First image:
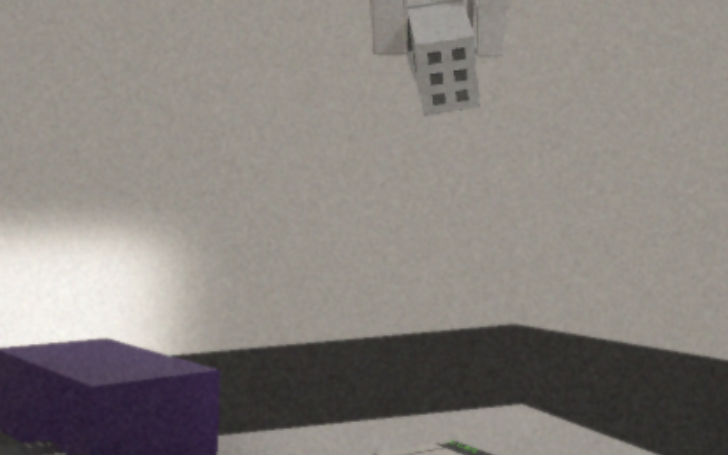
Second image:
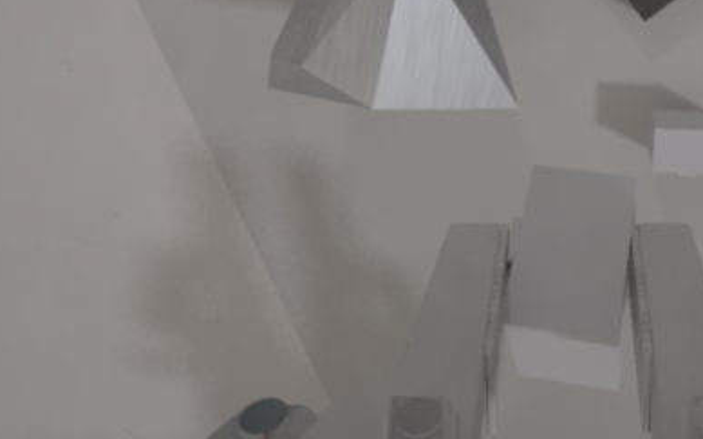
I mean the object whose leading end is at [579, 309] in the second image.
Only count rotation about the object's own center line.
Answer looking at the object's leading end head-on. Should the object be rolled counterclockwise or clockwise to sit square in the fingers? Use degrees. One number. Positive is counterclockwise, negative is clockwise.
-9
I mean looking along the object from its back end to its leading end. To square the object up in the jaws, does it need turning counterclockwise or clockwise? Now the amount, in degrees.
counterclockwise, 9°
